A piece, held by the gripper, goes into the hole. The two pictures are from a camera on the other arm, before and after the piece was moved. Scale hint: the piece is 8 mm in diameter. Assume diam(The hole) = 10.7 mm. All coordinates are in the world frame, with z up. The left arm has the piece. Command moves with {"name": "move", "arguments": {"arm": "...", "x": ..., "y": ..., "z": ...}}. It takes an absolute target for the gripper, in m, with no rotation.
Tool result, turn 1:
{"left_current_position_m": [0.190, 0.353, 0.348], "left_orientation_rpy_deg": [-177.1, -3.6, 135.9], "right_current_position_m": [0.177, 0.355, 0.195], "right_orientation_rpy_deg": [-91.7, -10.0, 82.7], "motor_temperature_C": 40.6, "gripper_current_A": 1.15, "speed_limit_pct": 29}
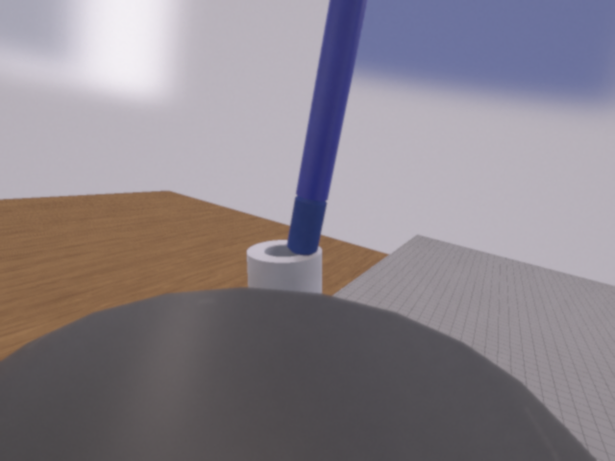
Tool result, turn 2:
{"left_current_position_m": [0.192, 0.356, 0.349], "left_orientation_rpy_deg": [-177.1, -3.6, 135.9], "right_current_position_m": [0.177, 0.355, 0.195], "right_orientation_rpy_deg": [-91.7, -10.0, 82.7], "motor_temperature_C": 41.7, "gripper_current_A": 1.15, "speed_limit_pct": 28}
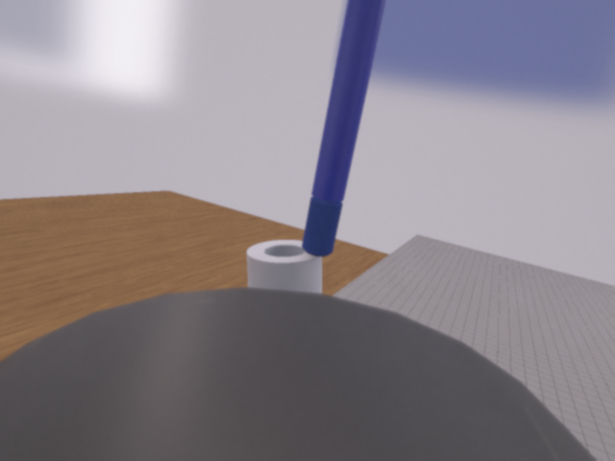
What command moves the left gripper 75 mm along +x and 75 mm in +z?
{"name": "move", "arguments": {"arm": "left", "x": 0.267, "y": 0.356, "z": 0.424}}

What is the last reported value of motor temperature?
41.7 C
